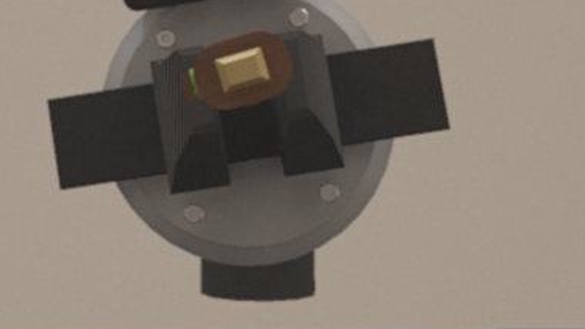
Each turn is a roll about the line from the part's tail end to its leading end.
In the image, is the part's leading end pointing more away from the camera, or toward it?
Toward

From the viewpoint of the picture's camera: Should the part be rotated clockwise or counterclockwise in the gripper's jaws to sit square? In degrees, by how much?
Clockwise, 7°

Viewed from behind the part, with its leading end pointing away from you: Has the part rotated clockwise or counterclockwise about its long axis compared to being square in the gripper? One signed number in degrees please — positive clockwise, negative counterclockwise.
7

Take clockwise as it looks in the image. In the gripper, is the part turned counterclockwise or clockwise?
Counterclockwise
